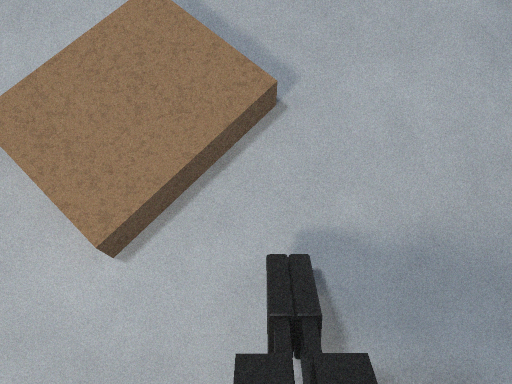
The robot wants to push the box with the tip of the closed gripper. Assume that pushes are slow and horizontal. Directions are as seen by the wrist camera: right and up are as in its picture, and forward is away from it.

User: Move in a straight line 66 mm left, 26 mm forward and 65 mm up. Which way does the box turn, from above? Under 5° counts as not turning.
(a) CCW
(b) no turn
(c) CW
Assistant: b

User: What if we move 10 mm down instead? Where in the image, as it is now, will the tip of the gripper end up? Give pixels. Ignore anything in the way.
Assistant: (287, 297)
